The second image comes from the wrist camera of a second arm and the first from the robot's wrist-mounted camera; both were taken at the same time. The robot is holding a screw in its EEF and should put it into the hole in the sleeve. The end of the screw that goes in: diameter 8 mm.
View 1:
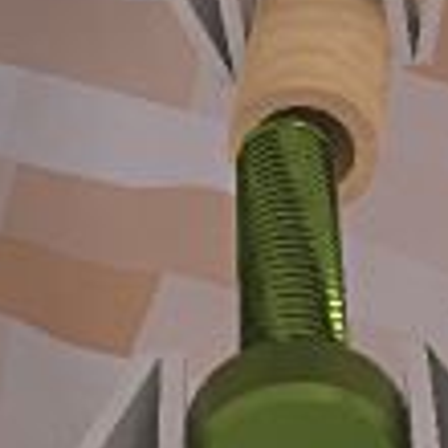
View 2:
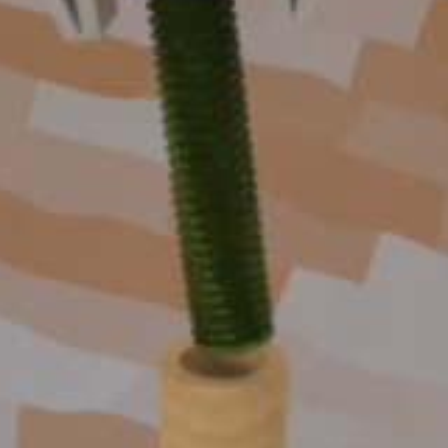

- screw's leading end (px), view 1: [285, 159]
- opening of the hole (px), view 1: [302, 151]
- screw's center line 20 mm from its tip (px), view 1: [291, 302]
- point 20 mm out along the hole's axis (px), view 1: [278, 293]
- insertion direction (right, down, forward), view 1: [0.11, -0.55, 0.82]
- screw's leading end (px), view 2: [233, 338]
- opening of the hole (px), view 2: [223, 359]
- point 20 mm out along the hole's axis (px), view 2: [223, 158]
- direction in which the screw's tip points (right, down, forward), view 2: [0.13, 0.88, 0.45]
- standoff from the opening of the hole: 3 mm
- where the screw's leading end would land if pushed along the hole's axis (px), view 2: [233, 364]
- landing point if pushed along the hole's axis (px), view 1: [288, 141]

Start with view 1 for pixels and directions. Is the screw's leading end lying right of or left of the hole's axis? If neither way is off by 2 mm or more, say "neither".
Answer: neither

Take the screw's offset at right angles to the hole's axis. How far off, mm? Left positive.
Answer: 1 mm

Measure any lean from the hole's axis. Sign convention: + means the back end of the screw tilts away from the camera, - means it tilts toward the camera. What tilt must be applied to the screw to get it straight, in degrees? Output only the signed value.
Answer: +2

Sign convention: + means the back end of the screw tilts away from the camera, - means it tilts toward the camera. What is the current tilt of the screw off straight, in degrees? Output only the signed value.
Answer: -2

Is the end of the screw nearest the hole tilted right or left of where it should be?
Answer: left

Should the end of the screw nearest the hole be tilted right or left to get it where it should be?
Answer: right
